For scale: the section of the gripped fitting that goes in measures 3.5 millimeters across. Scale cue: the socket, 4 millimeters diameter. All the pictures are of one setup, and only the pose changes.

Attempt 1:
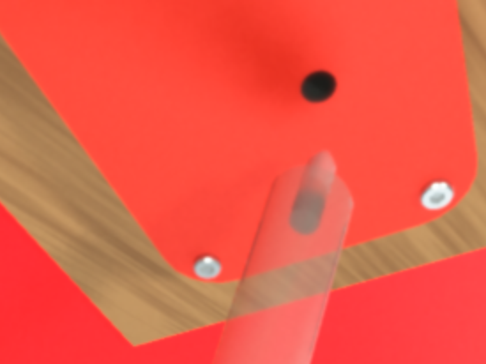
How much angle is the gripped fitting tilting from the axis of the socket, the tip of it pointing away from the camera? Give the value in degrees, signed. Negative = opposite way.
7
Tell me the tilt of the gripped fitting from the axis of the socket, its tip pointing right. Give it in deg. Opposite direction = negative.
15
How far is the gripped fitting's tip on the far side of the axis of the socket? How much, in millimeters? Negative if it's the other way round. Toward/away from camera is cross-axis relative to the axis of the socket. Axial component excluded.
3.8
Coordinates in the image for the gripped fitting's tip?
(323, 156)
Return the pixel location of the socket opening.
(318, 87)
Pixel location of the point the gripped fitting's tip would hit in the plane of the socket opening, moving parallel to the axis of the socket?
(321, 115)

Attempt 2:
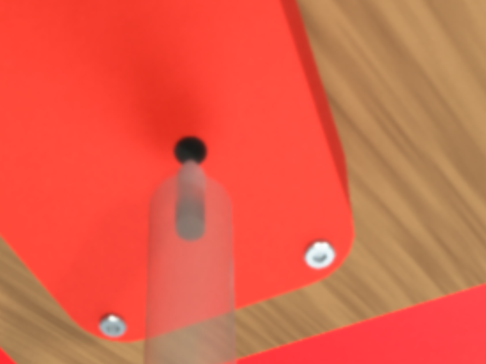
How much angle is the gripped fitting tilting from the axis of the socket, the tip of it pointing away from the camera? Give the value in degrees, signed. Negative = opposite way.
0
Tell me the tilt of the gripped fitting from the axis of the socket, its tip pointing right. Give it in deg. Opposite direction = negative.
0
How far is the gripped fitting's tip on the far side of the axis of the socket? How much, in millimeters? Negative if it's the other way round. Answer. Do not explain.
0.0
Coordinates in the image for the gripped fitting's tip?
(190, 166)
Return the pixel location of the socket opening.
(190, 151)
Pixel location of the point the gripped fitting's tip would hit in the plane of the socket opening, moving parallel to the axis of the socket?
(190, 151)

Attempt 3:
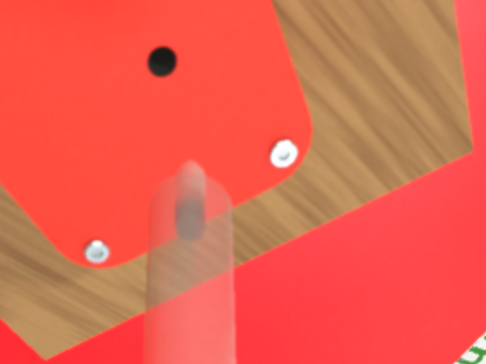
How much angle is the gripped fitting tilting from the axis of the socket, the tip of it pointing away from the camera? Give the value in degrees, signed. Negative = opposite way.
2
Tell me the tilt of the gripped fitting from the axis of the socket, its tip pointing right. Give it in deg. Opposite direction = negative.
10
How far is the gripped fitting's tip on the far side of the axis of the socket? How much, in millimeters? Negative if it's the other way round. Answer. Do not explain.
-1.2
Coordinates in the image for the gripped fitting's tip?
(190, 166)
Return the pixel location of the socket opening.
(162, 62)
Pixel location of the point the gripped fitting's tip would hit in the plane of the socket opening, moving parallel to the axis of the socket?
(162, 52)

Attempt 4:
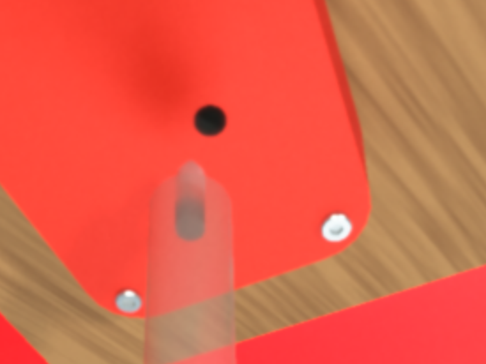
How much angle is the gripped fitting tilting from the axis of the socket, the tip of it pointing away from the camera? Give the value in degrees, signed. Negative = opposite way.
0
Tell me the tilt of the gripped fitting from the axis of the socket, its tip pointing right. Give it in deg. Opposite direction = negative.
0
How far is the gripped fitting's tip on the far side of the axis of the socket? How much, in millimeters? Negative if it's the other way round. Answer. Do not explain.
1.2
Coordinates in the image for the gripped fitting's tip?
(190, 166)
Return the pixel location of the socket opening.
(210, 121)
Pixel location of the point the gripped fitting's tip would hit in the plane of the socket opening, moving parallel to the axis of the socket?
(190, 130)

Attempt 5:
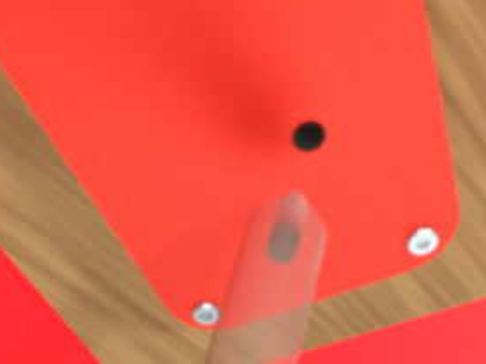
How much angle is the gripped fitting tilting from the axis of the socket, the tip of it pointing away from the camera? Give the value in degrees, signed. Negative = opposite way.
6
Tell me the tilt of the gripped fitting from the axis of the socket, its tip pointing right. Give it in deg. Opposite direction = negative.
13
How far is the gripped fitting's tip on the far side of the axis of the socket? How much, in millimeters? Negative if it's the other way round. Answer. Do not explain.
3.1
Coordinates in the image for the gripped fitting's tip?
(296, 195)
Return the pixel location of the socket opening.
(309, 136)
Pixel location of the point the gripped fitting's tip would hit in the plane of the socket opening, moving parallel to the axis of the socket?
(293, 162)
